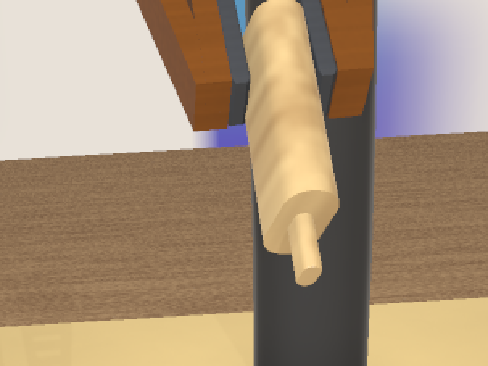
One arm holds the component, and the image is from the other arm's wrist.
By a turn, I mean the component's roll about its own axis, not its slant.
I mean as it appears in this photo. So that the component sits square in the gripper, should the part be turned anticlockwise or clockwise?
Anticlockwise
